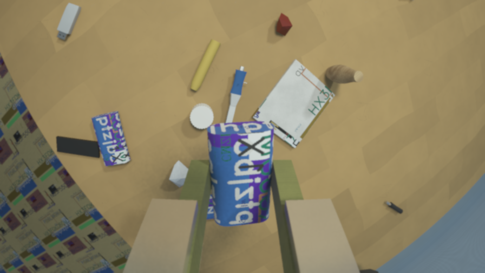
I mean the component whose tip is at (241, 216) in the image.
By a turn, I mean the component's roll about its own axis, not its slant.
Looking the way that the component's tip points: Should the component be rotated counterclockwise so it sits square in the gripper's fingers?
No

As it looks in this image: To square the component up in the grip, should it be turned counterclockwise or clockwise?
Clockwise

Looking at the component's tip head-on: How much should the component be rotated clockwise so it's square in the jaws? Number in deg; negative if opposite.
-9

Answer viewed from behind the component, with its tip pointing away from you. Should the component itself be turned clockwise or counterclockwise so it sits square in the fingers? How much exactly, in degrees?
Clockwise, 9 degrees
